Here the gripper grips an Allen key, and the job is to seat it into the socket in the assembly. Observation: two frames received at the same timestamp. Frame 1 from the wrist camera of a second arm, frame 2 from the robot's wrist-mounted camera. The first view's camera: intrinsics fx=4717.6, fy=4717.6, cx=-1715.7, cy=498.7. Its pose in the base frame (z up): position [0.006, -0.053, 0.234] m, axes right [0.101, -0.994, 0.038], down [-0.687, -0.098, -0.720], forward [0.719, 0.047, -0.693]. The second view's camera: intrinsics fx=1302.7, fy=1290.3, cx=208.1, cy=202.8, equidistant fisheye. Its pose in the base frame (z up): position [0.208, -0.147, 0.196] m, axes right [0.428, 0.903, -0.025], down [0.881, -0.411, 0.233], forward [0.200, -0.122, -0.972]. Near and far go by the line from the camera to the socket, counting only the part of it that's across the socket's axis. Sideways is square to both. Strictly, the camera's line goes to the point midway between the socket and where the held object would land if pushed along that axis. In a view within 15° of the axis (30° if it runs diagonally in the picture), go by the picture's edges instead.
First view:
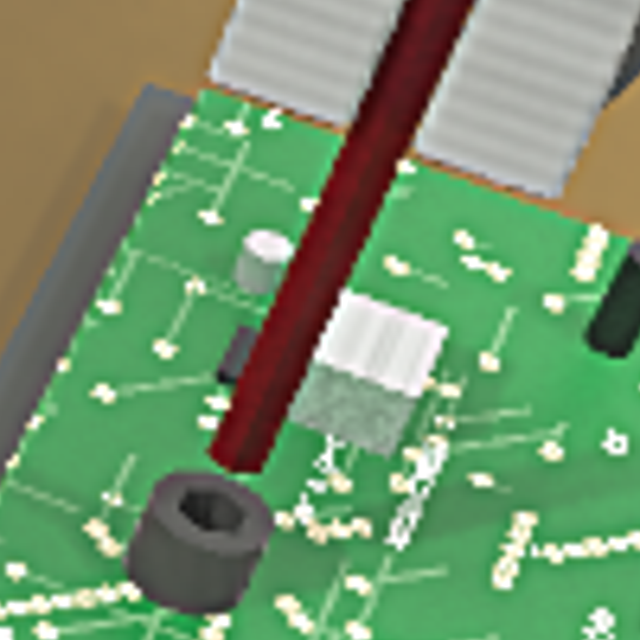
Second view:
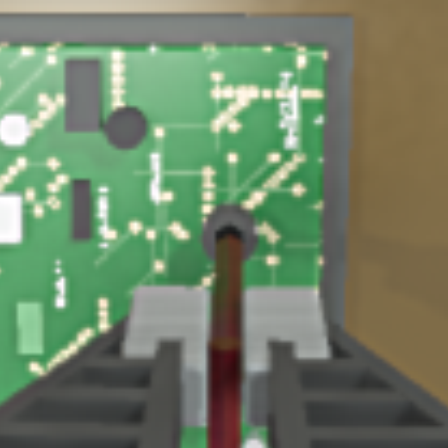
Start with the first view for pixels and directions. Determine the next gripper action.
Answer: It's lined up and straight, so guide it straight in.
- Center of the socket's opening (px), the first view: (212,511)
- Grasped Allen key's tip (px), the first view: (236,458)
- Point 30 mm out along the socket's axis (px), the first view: (362,175)
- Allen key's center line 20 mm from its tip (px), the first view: (335,234)
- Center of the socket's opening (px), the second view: (229,239)
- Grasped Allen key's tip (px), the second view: (229,249)
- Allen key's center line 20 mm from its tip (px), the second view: (227,291)
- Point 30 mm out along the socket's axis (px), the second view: (227,302)
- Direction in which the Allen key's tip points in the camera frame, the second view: [0.02, -0.23, 0.97]
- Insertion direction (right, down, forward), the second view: [0.02, -0.23, 0.97]
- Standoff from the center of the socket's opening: 4.9 mm
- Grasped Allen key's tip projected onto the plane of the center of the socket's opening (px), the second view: (229,240)
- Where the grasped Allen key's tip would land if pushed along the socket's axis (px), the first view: (212,510)

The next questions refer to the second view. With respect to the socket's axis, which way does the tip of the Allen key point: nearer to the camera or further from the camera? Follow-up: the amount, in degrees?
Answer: 0 degrees
